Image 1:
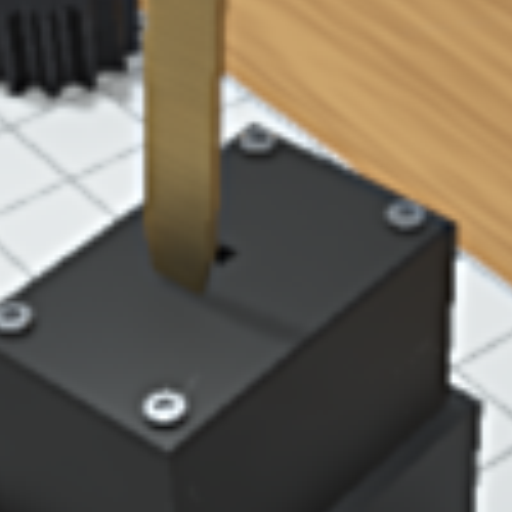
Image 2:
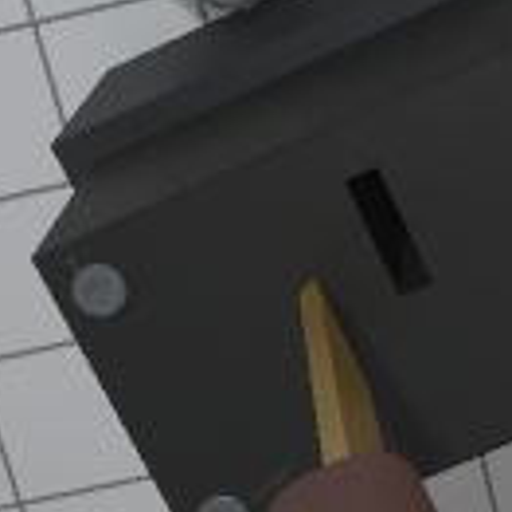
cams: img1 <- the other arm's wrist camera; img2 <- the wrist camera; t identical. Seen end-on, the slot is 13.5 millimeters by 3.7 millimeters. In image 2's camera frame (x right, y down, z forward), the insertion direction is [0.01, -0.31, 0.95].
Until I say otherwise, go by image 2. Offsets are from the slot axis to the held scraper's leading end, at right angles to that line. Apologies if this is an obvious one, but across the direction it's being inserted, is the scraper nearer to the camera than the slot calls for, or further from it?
further
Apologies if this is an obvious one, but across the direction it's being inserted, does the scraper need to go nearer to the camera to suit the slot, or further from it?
nearer
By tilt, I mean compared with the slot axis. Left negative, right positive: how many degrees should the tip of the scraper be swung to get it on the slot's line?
6.0°
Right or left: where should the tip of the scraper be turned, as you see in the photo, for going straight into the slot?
right
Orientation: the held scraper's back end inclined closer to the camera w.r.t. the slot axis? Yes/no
yes
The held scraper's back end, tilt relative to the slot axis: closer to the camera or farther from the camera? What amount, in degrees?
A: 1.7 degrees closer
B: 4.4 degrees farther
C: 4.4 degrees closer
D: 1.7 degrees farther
C
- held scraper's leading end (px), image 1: [178, 281]
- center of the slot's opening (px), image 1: [193, 240]
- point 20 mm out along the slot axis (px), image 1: [185, 124]
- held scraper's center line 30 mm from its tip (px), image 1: [183, 87]
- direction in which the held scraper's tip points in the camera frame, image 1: [-0.09, 0.75, 0.66]
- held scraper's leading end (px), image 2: [329, 319]
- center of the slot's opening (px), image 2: [389, 232]
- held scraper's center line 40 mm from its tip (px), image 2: [358, 467]
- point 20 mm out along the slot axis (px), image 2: [383, 301]
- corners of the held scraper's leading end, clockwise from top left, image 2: [306, 284], [315, 280], [352, 354], [343, 358]
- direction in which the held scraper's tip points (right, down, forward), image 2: [-0.10, -0.25, 0.96]
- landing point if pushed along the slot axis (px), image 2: [330, 315]
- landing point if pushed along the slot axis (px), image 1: [179, 288]
